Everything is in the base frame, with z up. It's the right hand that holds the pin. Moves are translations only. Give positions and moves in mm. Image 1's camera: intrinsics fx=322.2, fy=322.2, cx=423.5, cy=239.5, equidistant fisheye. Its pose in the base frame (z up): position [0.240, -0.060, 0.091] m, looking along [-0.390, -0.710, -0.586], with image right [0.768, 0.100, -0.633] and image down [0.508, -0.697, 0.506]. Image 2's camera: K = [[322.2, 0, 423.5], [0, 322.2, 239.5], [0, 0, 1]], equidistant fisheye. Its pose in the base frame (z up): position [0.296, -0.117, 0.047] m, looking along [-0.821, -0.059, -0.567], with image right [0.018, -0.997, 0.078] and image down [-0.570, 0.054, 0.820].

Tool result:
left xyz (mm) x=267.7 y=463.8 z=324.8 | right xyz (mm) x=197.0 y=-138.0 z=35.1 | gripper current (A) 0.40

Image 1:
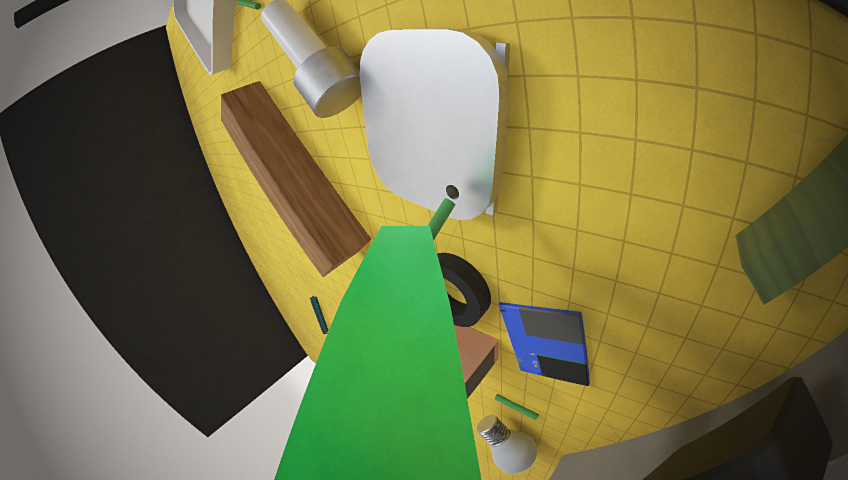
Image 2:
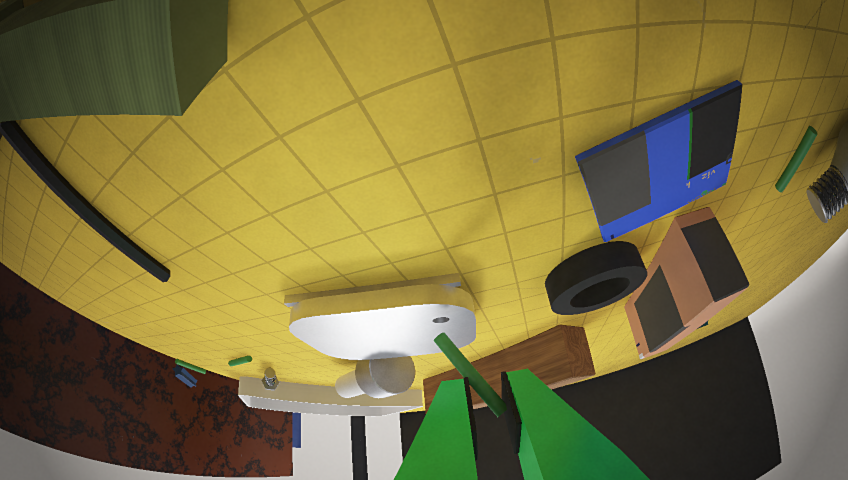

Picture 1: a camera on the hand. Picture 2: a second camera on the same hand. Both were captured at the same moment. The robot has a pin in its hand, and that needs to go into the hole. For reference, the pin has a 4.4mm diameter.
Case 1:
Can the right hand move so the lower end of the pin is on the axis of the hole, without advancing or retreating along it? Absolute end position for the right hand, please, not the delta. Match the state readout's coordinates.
x=193.5 y=-139.5 z=35.1
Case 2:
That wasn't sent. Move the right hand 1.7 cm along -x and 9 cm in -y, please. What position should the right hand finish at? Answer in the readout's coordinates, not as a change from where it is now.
x=180.0 y=-228.0 z=35.1
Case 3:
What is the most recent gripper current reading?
0.40 A
